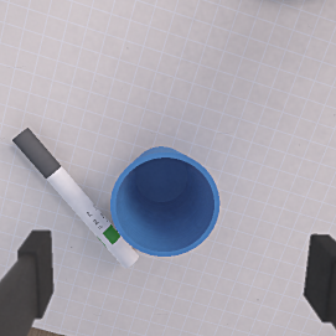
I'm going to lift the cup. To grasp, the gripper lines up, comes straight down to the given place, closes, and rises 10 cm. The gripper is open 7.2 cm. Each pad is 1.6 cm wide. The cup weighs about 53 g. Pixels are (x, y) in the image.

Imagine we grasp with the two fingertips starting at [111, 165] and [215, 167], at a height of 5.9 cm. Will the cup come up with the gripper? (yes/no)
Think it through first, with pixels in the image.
Way in: clear.
The fingers overlap it by 2.3 cm from their tips.
Width at the pads: 6.2 cm
Once gripped, the pads press on it about 20° from head-on.
Weight: about 53 g
Center of mass: [162, 188], 2.3 cm horizontally from the middle of where it's gripped
The pads can hold that.
Answer: yes
